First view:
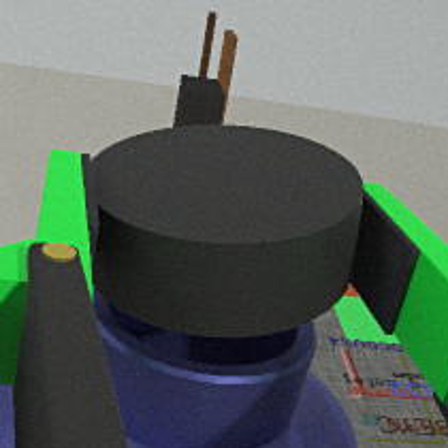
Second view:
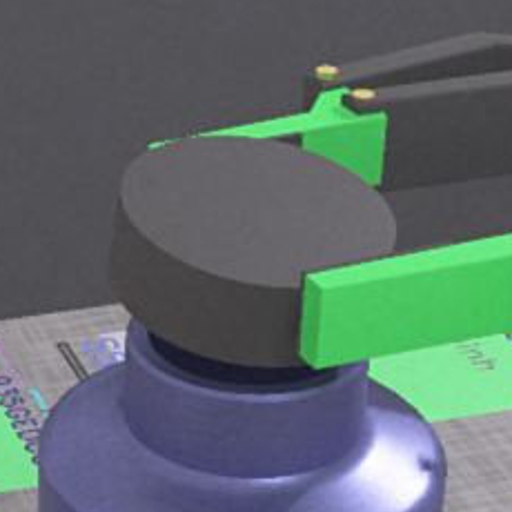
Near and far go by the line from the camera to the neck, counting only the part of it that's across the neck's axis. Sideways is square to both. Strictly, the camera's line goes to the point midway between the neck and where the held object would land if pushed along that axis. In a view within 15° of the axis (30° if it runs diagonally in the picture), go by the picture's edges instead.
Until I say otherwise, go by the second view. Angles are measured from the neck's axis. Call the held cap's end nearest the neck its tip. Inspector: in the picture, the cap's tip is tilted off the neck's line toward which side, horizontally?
Left

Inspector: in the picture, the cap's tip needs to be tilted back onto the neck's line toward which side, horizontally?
Right

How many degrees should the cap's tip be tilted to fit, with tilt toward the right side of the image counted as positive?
7.4°

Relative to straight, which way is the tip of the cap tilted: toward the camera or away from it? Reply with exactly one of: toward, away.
away

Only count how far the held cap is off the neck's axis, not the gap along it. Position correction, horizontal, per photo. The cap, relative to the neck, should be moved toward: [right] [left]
Right
